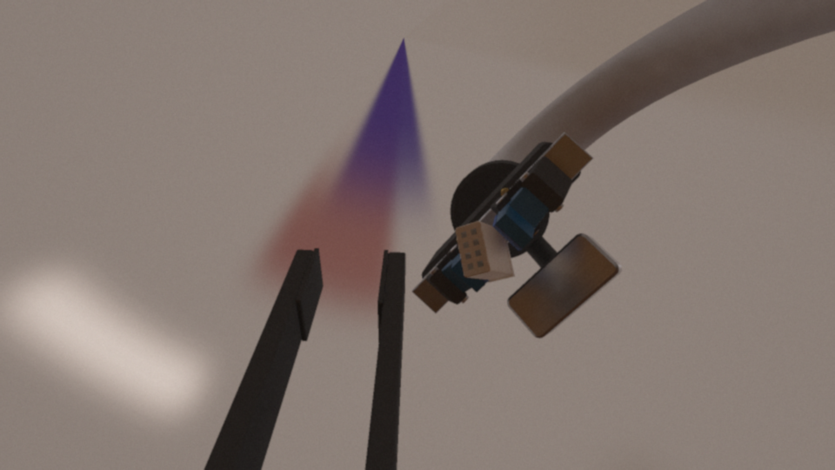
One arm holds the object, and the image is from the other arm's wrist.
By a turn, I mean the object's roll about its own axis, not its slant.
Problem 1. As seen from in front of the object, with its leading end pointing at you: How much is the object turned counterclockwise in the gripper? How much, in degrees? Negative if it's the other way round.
-29
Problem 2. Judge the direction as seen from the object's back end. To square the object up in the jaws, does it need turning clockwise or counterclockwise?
clockwise
